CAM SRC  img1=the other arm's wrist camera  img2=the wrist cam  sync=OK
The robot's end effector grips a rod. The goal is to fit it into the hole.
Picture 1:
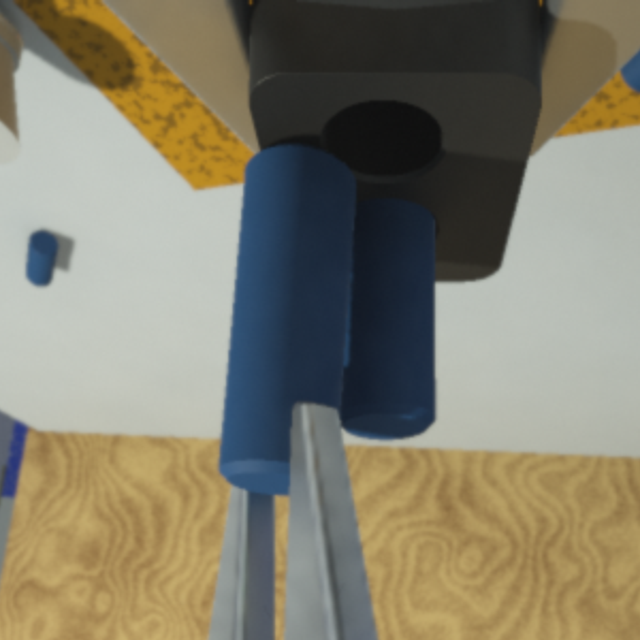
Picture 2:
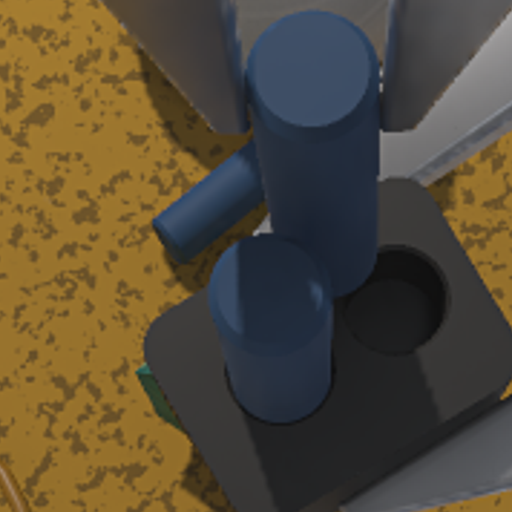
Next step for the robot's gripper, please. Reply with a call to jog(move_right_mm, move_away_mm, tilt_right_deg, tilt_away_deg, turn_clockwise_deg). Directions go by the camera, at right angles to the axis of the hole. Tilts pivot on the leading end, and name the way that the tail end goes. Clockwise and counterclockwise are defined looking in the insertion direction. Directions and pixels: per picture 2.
jog(10.5, -5.9, 2, -3, 0)
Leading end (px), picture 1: x=301, y=173
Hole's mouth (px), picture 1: x=383, y=144
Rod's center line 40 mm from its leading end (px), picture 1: x=278, y=466
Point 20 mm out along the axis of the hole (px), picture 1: x=383, y=294
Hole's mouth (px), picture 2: x=395, y=300
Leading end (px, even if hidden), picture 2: x=326, y=251
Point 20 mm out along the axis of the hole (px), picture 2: x=405, y=242
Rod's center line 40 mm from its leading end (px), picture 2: x=312, y=83
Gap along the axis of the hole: 0.05 cm
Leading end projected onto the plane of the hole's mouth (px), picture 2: x=326, y=253
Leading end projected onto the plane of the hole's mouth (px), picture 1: x=301, y=169
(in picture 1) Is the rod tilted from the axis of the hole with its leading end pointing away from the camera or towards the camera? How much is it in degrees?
Towards, 1°
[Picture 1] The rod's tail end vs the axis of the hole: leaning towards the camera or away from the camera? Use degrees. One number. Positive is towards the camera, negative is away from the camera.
-1
